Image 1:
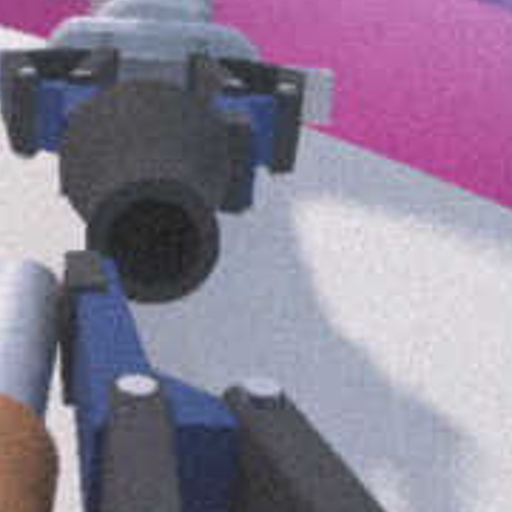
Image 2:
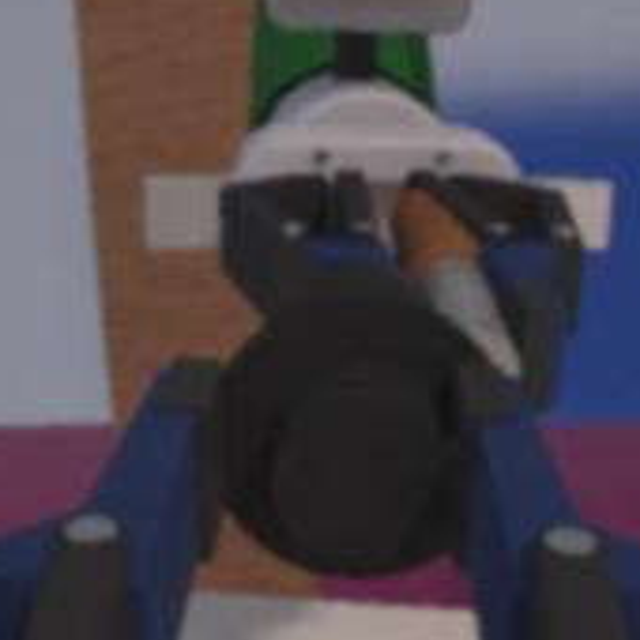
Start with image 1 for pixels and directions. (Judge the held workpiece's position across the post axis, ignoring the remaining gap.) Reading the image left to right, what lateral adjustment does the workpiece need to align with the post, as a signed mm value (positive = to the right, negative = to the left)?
-21.8 mm
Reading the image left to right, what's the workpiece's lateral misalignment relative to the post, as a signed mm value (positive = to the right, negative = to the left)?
+21.8 mm
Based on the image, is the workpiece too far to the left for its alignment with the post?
No
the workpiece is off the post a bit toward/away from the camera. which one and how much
toward, 10.9 mm
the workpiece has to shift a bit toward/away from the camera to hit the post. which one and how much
away, 10.9 mm
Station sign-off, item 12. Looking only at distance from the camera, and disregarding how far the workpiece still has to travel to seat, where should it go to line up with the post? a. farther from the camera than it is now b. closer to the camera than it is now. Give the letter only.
a
